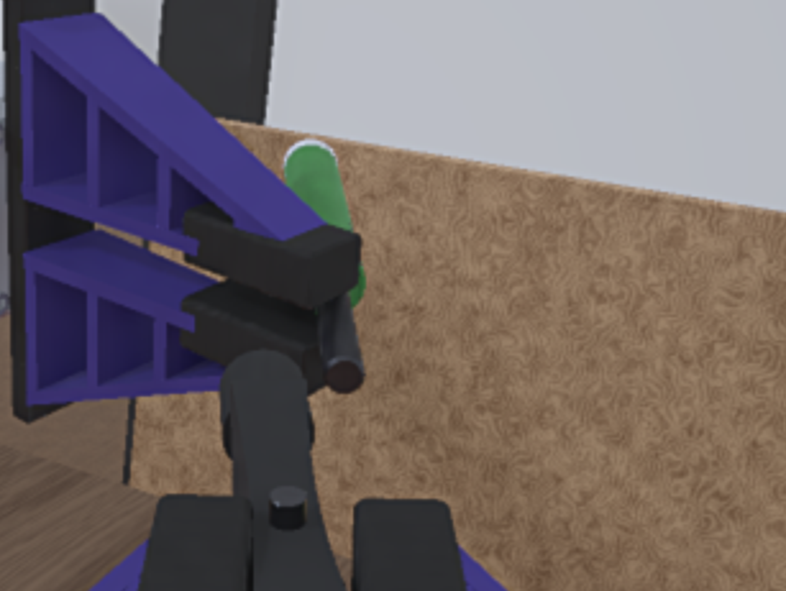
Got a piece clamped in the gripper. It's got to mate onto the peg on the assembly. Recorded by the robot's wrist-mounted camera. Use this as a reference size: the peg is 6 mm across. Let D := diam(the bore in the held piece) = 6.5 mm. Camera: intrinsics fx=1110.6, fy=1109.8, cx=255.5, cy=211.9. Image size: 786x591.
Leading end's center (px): [262, 388]
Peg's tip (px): [344, 376]
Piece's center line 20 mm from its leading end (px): [272, 460]
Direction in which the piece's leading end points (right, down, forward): [-0.06, -0.29, 0.95]
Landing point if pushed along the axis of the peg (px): [262, 381]
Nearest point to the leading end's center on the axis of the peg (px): [345, 383]
